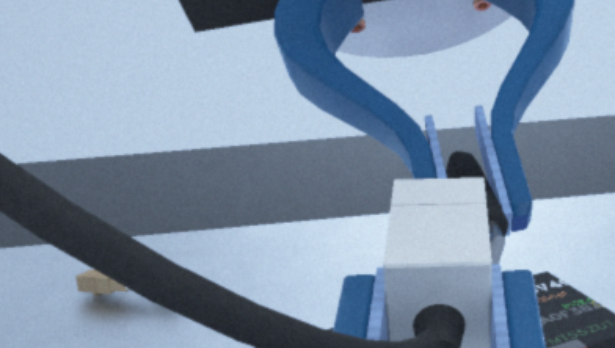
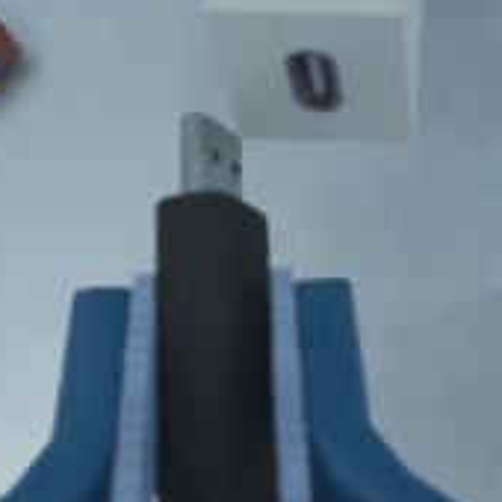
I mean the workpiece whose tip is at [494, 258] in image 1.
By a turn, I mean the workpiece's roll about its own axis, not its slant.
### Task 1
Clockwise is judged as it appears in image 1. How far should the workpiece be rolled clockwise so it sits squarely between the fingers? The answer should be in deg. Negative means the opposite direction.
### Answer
-24.8
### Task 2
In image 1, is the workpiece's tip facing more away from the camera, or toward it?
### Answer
toward
